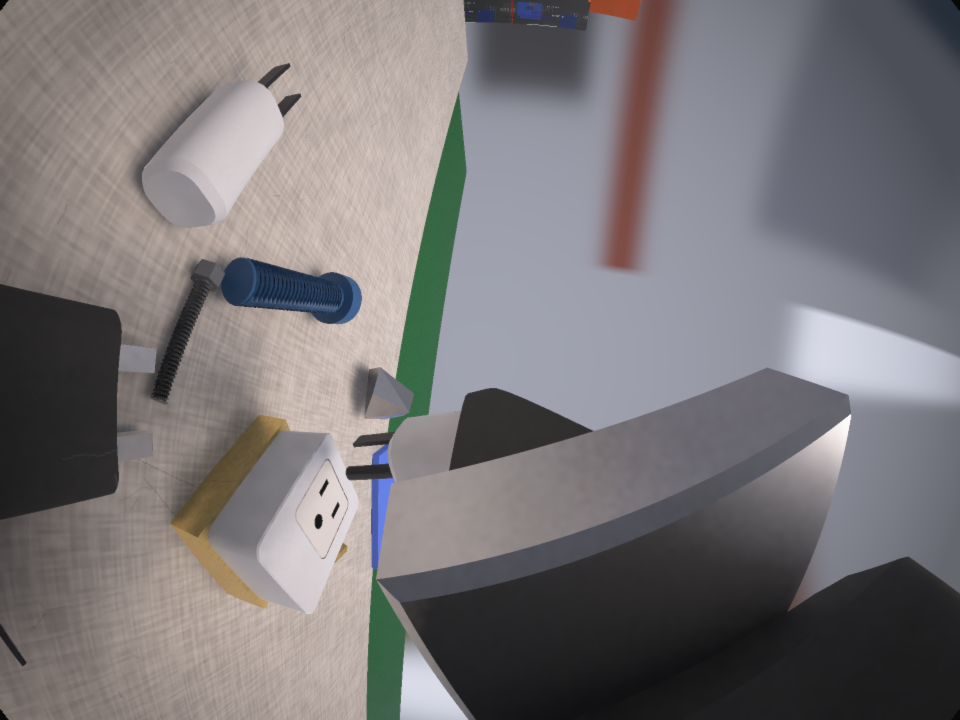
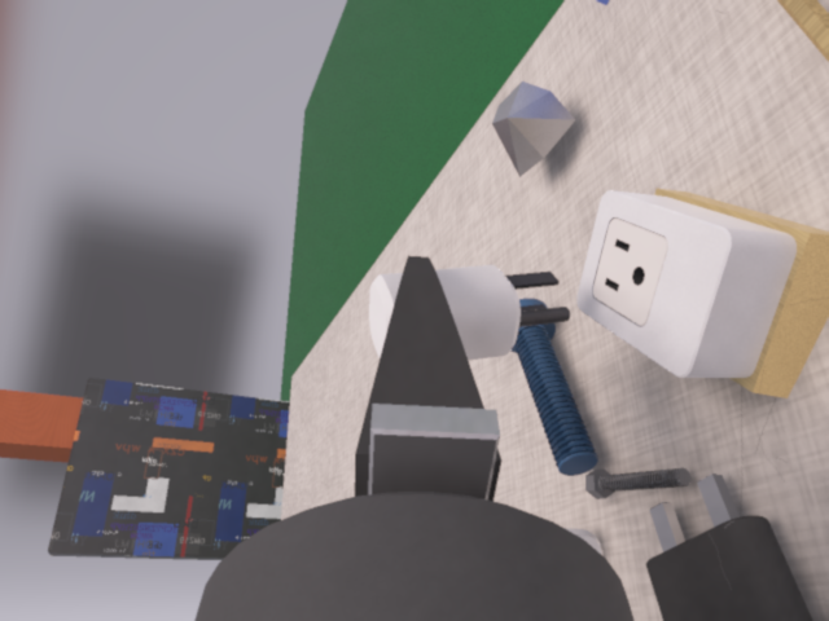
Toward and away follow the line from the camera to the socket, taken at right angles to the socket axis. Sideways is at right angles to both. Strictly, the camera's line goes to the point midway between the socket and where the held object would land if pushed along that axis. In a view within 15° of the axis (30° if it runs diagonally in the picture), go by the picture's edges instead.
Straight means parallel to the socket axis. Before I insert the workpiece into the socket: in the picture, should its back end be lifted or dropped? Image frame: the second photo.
Lifted
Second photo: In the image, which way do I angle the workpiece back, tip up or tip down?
Tip down
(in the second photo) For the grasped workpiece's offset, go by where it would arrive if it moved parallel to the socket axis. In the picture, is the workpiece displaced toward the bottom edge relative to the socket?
Yes
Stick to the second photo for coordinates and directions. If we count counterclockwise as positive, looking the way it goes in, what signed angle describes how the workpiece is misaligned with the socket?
-13°
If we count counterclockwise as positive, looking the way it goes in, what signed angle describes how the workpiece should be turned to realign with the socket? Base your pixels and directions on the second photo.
13°
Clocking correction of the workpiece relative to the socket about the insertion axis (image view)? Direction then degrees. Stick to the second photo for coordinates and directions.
CCW 13 deg
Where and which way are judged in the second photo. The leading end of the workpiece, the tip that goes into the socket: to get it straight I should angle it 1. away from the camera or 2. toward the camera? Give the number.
1
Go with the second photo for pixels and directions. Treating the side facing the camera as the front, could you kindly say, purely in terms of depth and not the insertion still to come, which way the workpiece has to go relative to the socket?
Toward the front
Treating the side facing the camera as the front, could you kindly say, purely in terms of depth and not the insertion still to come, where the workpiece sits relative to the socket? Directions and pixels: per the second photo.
Behind it
